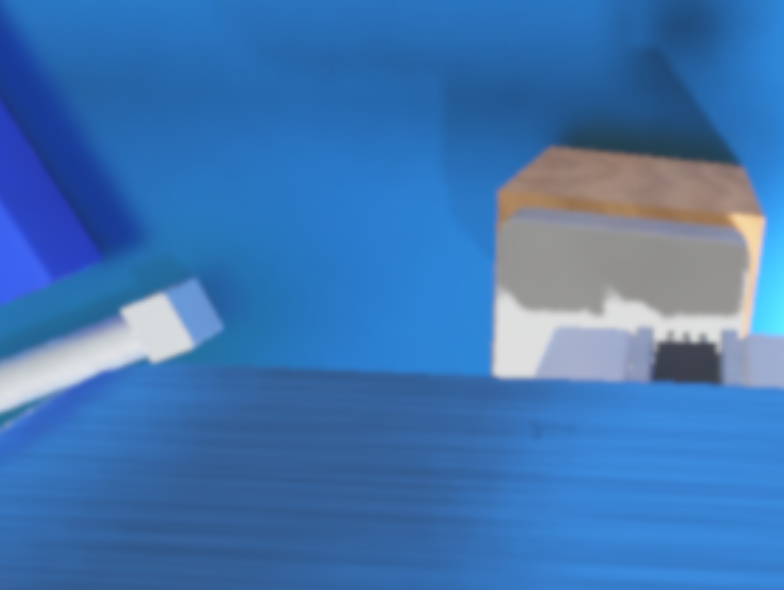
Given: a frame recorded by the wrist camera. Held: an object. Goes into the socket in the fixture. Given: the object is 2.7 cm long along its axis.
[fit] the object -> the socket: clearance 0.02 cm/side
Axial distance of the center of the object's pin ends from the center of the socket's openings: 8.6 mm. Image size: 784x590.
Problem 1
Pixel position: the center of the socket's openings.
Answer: (685, 343)

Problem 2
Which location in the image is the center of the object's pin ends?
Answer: (686, 343)

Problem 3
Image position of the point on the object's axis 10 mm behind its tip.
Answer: (685, 372)

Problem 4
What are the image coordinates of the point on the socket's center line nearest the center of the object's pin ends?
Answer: (685, 363)

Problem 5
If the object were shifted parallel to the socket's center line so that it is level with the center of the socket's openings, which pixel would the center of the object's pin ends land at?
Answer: (687, 324)

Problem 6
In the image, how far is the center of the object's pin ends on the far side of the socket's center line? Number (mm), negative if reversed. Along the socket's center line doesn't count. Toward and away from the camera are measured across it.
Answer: -3.2

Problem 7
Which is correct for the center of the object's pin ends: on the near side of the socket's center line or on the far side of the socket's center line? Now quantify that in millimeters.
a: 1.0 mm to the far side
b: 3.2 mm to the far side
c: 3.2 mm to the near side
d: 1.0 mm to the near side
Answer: c

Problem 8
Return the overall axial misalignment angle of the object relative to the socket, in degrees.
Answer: 2.6°
